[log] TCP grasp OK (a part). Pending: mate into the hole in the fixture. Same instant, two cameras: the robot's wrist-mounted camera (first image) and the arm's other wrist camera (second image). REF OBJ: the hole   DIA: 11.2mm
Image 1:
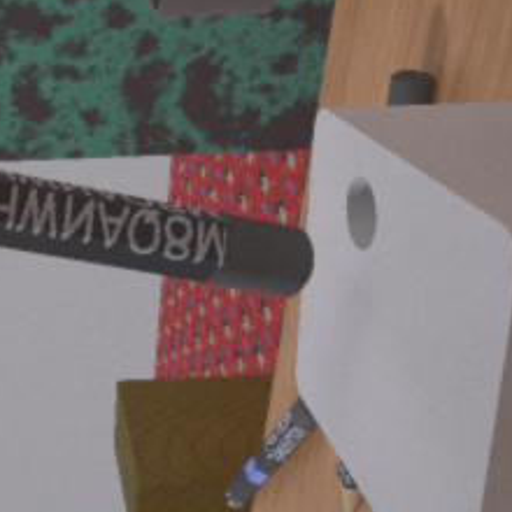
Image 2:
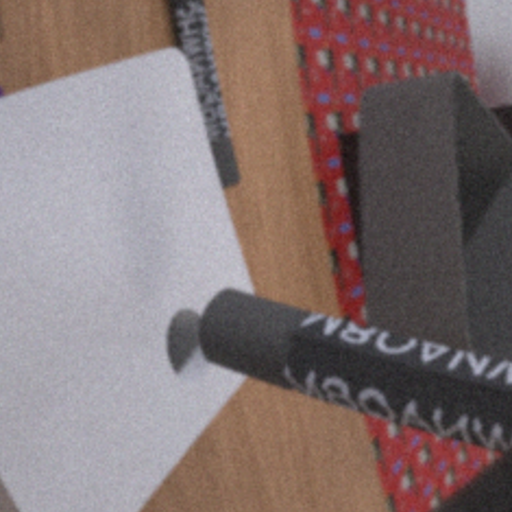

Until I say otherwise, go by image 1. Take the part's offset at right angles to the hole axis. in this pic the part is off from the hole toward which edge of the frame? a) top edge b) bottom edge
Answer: b
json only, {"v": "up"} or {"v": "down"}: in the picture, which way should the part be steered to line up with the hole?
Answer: {"v": "up"}
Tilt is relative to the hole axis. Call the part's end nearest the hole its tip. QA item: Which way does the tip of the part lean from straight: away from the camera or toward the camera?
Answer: The tip leans 14° away from the camera.
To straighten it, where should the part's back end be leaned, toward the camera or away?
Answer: It should be leaned away from the camera.
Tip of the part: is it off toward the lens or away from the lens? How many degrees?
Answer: Away from the lens, 14°
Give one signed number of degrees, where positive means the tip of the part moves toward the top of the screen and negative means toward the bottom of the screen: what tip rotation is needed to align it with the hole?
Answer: 12
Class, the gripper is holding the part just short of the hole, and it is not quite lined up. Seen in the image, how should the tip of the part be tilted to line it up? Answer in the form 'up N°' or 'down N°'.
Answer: up 12°
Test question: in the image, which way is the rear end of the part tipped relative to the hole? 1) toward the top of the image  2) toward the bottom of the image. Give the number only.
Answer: 1
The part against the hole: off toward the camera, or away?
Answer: toward the camera
